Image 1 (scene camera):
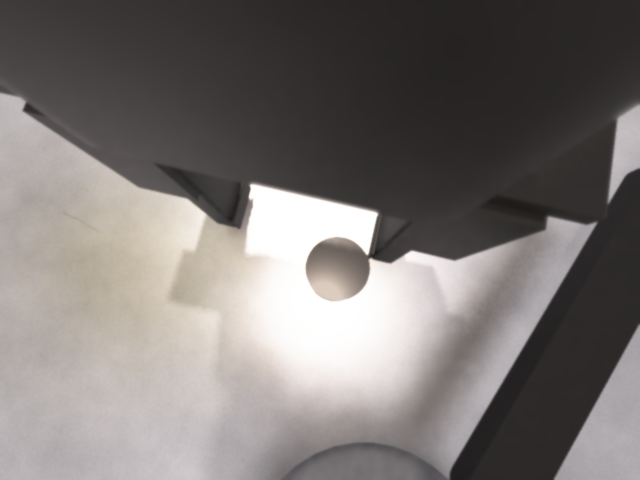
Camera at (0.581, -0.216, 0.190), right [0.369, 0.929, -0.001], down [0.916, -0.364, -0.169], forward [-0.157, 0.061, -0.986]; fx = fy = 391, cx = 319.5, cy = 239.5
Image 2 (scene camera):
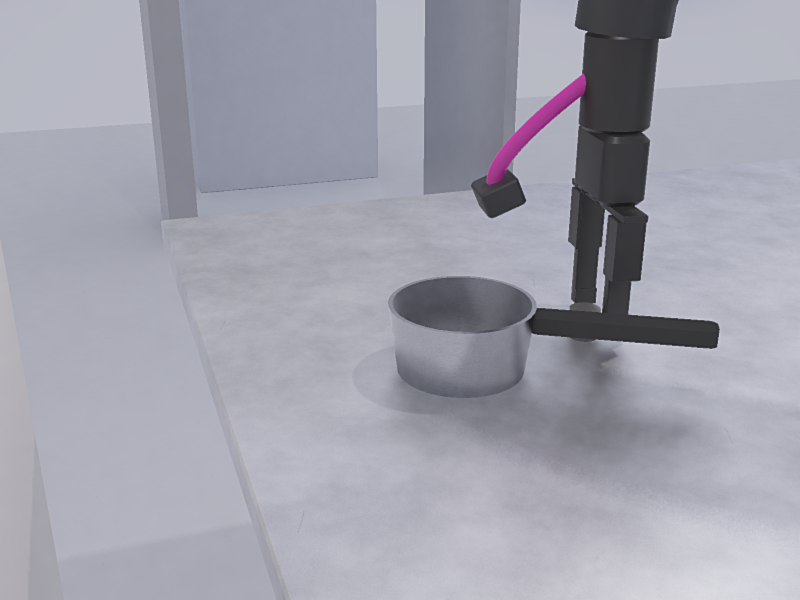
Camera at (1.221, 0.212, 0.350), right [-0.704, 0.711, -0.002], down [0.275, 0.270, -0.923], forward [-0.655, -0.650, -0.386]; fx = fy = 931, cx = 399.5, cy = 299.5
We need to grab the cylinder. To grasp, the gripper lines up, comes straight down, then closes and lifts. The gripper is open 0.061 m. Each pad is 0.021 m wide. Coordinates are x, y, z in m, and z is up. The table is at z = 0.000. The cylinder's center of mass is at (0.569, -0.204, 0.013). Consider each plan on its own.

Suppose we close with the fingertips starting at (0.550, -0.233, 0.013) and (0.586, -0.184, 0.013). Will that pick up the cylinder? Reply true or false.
true

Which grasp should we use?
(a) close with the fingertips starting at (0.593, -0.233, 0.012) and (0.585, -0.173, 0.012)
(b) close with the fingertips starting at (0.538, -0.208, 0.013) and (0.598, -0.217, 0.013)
(b)

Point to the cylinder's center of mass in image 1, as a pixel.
(336, 271)

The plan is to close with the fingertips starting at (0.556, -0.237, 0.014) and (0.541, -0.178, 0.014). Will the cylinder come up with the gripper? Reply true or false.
false

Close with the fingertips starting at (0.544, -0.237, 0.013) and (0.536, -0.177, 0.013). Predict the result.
The fingers miss it, and close on air.

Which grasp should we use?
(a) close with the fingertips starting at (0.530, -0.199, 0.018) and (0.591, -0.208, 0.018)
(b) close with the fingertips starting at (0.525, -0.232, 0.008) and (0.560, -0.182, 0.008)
(a)

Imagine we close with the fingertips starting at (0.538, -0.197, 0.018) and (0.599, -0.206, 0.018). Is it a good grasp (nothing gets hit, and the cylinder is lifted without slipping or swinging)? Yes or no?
Yes

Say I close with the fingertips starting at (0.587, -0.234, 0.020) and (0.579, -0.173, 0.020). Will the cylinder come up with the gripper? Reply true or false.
true

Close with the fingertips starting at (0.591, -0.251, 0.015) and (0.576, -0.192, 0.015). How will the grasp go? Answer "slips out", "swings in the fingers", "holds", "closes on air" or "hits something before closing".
hits something before closing

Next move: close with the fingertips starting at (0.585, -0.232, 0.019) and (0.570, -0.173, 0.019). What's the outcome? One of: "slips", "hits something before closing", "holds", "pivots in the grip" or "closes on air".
holds
